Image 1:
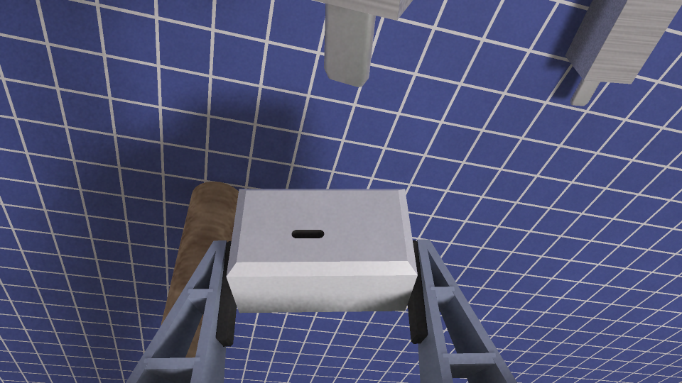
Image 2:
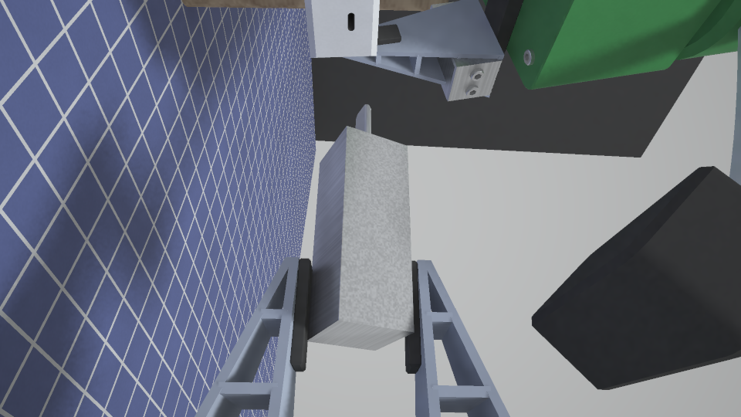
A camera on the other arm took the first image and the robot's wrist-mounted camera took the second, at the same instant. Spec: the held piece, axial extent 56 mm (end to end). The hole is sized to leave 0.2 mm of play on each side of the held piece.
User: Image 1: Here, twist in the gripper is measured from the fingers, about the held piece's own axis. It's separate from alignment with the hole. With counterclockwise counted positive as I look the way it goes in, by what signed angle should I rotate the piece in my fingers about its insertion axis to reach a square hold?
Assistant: 25.3°
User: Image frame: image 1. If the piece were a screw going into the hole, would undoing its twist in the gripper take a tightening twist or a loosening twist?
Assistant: It would take a loosening twist of 25.3 degrees.
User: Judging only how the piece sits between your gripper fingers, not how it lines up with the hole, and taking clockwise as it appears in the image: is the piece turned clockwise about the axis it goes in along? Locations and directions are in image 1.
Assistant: Yes
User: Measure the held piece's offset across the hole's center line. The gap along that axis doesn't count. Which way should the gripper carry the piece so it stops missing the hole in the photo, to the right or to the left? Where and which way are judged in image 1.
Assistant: It should carry it to the left.
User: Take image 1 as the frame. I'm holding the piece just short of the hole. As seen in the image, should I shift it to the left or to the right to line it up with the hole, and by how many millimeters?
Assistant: To the left, 6.0 mm
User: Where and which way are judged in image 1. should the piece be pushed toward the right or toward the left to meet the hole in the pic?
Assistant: toward the left
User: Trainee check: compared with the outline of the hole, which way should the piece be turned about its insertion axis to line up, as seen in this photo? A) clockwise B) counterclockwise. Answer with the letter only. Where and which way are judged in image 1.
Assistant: B
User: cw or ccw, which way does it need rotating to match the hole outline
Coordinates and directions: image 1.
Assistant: ccw
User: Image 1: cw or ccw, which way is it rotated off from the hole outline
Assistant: cw
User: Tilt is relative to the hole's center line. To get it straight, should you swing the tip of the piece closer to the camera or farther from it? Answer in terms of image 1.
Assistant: farther
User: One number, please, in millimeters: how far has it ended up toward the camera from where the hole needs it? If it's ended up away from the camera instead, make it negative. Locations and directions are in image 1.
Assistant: +0.9 mm
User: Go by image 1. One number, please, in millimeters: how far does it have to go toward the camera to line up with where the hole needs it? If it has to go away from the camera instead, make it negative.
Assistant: -0.9 mm
